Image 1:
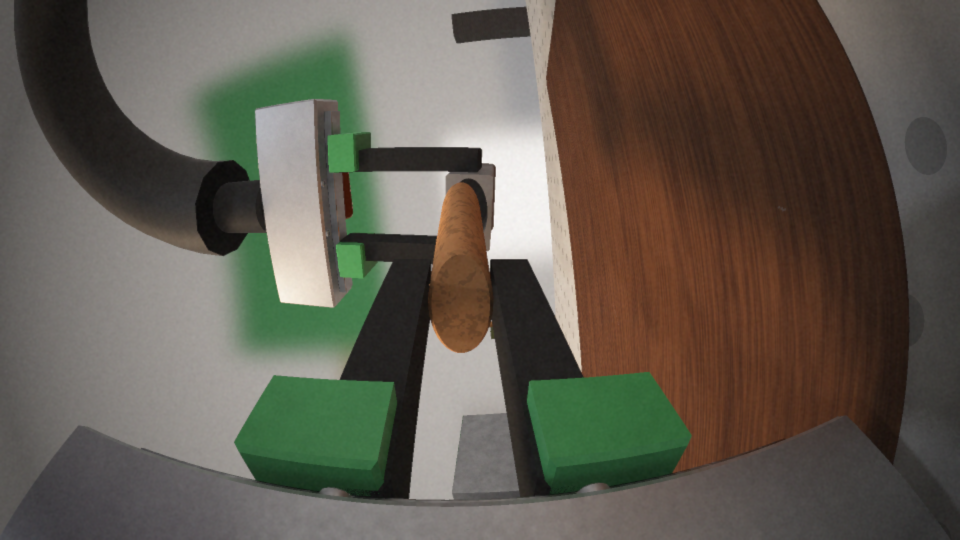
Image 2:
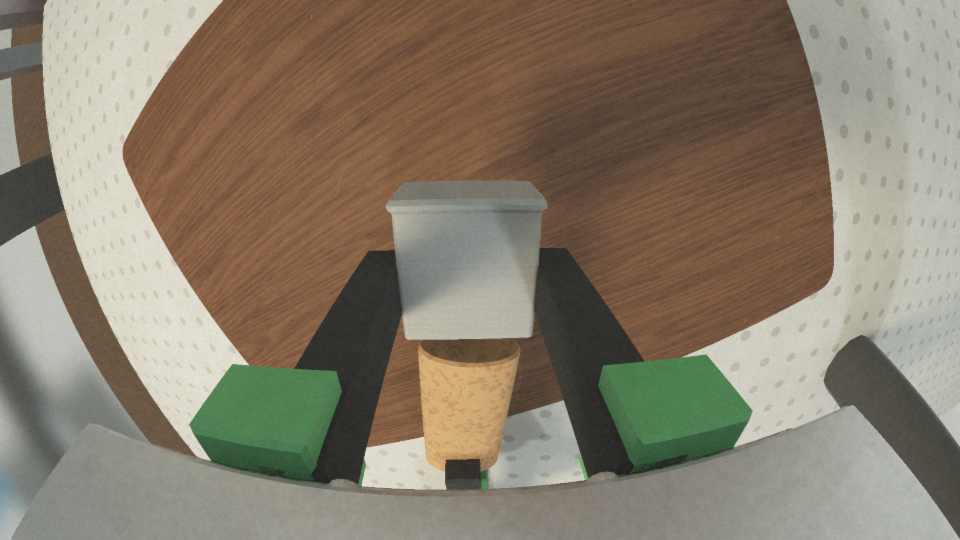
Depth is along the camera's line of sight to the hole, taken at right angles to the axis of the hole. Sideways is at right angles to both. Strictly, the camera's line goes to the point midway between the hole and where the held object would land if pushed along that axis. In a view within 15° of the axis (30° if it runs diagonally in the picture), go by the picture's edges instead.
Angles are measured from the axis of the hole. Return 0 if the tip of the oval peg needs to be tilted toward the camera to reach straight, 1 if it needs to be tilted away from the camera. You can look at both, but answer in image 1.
1

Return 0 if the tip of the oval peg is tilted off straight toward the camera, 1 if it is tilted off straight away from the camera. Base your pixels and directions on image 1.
0

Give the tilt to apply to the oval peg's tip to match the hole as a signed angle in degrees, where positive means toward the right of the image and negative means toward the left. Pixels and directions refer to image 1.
+6.7°

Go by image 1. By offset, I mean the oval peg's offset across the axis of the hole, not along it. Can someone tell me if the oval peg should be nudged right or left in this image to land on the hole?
It should be nudged right.

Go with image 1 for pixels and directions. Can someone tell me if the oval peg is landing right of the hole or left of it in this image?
It's landing left of it.

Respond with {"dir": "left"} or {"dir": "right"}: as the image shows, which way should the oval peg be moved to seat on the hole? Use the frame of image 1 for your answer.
{"dir": "right"}
